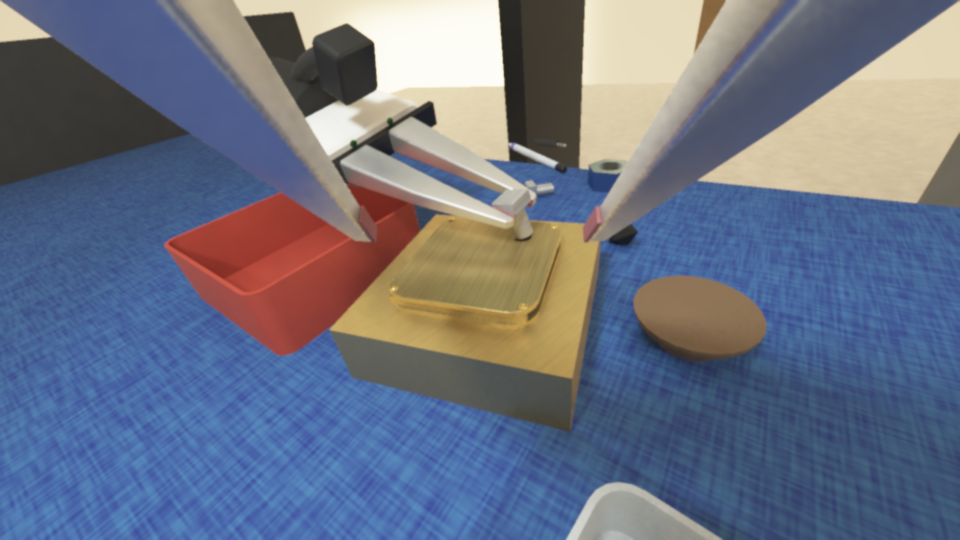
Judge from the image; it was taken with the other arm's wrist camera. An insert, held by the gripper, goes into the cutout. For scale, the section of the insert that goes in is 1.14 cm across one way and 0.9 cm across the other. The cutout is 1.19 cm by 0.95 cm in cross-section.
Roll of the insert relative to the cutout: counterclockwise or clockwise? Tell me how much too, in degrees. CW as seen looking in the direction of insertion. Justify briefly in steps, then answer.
Across its tip, its midline runs from [519, 238] to [529, 228]
Matched to the cutout, that would run from [522, 238] to [526, 229]
So it's rolled about 22° clockwise
=> clockwise, 22 degrees
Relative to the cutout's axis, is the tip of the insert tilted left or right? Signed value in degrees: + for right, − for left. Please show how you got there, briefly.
Tip at [524, 233]
20 mm back along its center line: [513, 205]
If it were straight, that would be at [522, 203]
The difference has a component of 9.6 px left
At about 1.74 px/mm, that's 9.6 / 1.74 = 5.5 mm
Its tail end leans asin(5.5 / 20) = 16° that way, so its tip points right
=> 16
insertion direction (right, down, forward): [0.12, 0.81, 0.57]
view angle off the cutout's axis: 60 degrees
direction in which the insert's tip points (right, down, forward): [0.38, 0.76, 0.52]
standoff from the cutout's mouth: 1.5 mm
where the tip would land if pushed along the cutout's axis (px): [524, 236]
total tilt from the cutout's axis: 16 degrees
